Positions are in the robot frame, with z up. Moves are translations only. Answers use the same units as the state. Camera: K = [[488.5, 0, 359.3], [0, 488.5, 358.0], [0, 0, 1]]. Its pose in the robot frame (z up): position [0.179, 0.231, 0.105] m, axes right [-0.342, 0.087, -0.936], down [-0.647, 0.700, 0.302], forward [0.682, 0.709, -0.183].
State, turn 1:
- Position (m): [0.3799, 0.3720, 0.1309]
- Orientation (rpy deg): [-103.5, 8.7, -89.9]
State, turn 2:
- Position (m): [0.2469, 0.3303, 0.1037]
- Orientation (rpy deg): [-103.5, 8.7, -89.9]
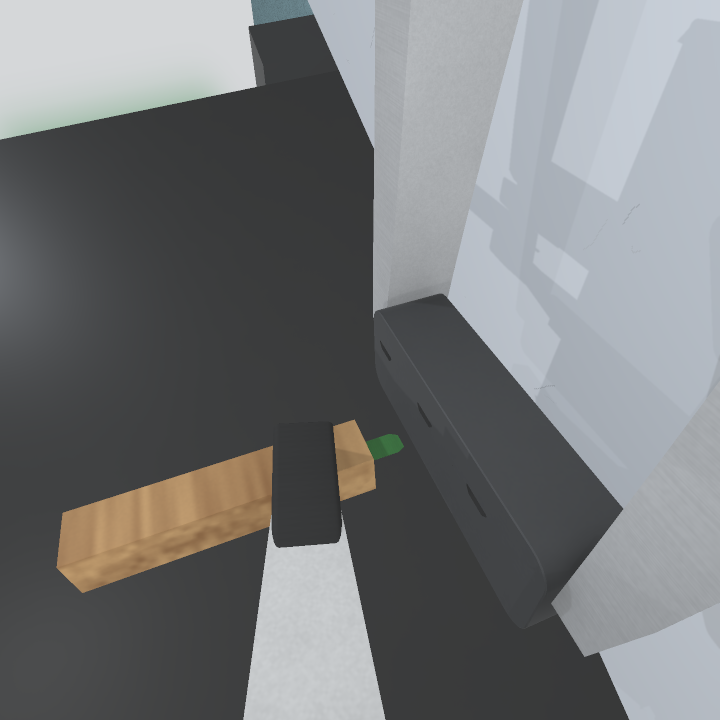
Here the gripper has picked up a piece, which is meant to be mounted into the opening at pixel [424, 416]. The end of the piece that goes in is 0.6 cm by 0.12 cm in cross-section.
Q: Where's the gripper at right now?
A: [0.2469, 0.3303, 0.1037]
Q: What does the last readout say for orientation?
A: [-103.5, 8.7, -89.9]
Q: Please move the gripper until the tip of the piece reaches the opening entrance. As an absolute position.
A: [0.2364, 0.3084, 0.1025]
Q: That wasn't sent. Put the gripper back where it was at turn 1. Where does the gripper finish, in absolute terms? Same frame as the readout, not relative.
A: [0.3799, 0.3720, 0.1309]
